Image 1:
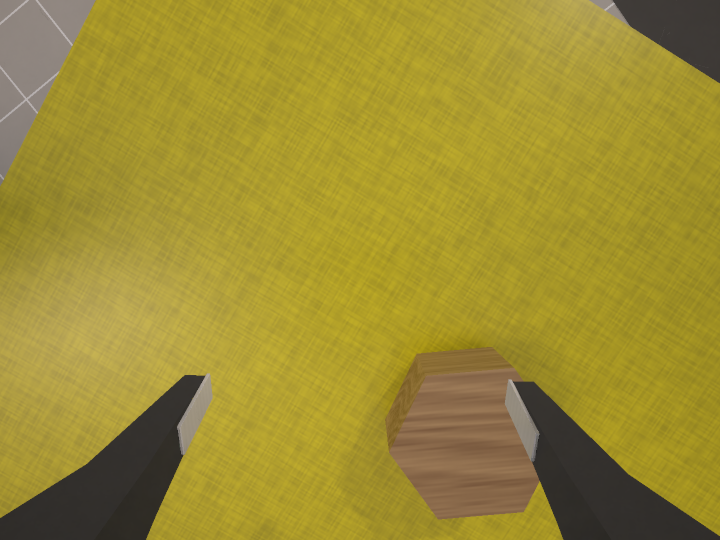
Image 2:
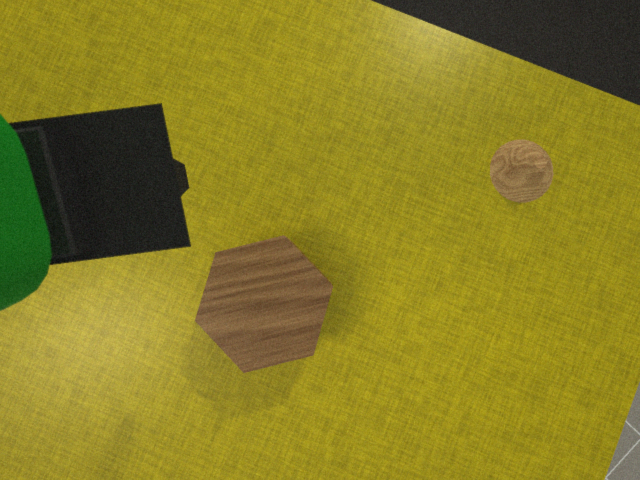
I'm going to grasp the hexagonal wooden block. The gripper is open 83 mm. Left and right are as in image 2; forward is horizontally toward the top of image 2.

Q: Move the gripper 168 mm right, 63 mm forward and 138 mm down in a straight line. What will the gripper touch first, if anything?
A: The table
